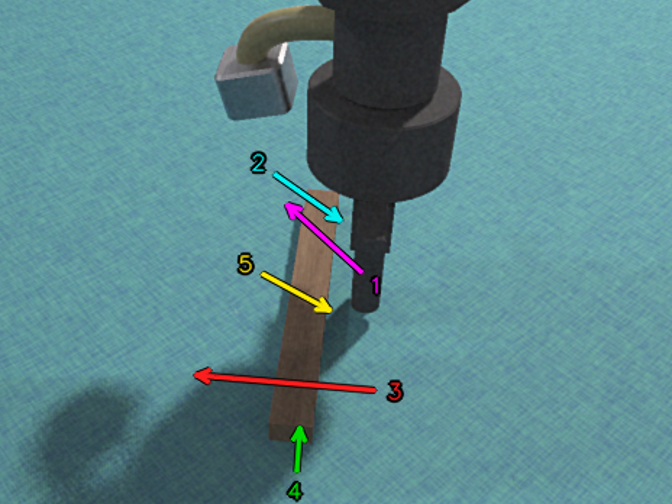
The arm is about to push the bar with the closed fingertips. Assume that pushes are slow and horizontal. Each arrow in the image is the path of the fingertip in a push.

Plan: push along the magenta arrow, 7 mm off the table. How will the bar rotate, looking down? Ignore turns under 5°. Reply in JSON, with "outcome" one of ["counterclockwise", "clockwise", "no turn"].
{"outcome": "counterclockwise"}
